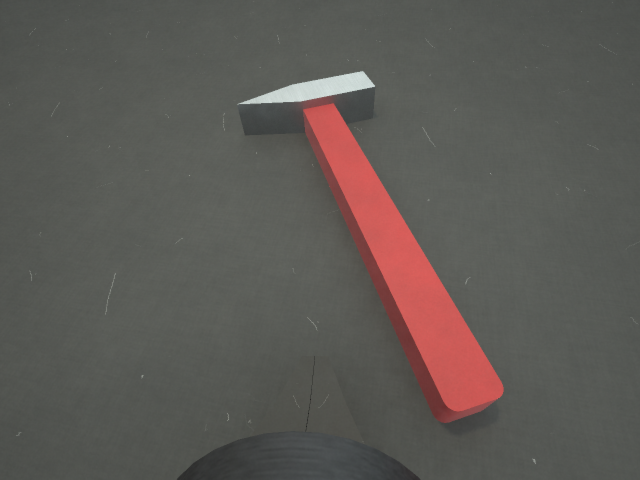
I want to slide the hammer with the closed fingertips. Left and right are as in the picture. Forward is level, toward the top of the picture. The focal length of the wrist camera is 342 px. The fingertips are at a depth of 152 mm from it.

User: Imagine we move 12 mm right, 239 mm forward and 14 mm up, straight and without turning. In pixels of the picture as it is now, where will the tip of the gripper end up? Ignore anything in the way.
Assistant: [330, 74]

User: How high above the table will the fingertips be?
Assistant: 20 mm

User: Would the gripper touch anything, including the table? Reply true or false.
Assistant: true
